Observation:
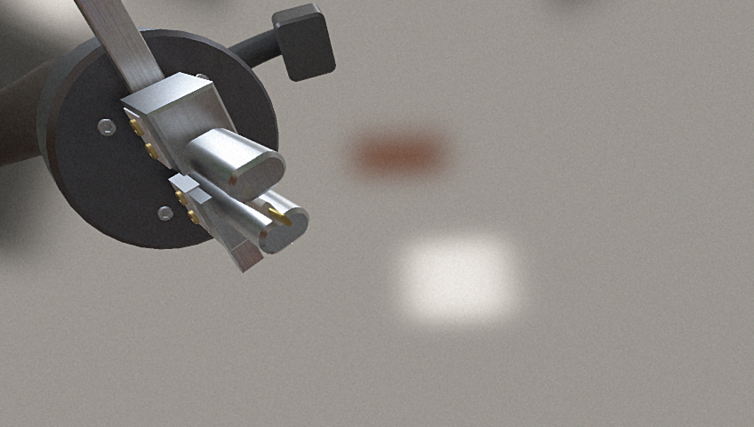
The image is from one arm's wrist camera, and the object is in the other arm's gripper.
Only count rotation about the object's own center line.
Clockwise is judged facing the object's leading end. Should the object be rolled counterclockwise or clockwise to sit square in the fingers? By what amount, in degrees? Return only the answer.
Clockwise, 17 degrees
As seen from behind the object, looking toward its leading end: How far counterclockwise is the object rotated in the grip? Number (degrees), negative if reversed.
-17
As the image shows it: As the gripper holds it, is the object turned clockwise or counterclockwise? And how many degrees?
Counterclockwise, 17 degrees
